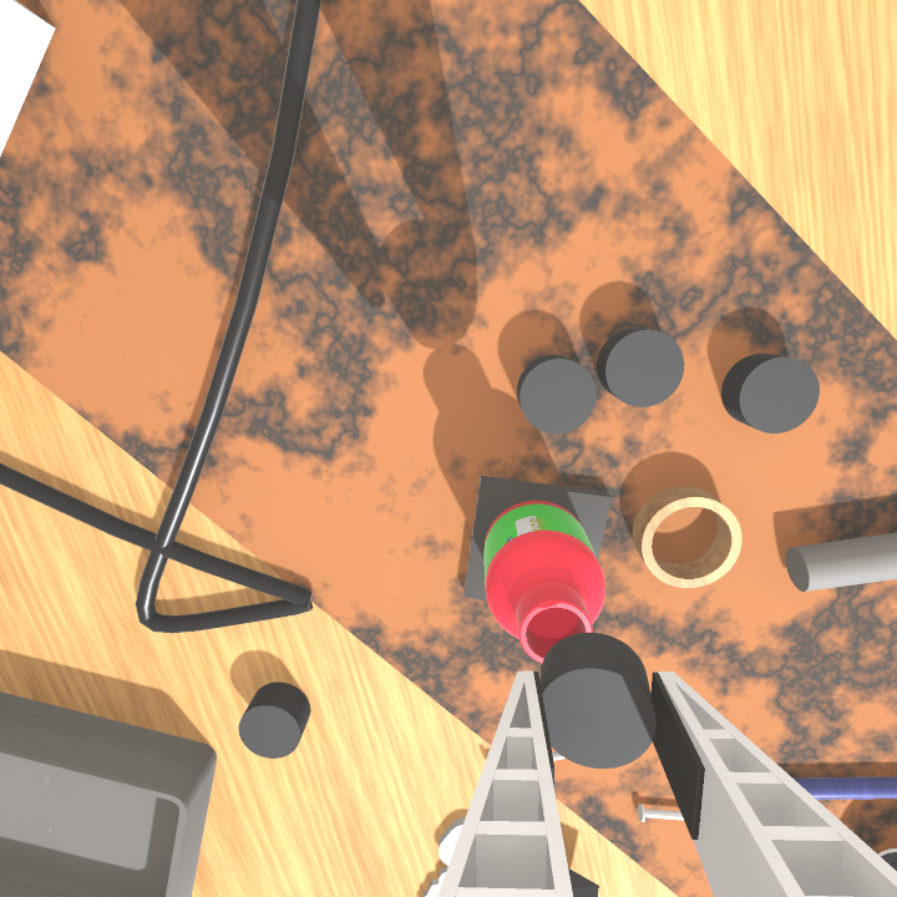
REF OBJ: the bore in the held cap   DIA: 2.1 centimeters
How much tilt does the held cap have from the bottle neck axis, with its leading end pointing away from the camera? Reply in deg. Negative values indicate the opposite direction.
3

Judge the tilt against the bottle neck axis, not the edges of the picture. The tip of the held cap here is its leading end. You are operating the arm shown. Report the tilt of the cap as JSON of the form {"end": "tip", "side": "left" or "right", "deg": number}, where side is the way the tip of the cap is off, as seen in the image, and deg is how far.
{"end": "tip", "side": "right", "deg": 8}

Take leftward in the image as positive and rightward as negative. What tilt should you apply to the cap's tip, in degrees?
8°
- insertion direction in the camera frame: [0.05, -0.25, 0.97]
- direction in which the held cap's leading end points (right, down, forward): [0.20, -0.23, 0.95]
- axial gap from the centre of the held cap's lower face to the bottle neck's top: 18.6 mm
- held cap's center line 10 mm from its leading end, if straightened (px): (602, 707)
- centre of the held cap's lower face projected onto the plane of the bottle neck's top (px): (579, 634)
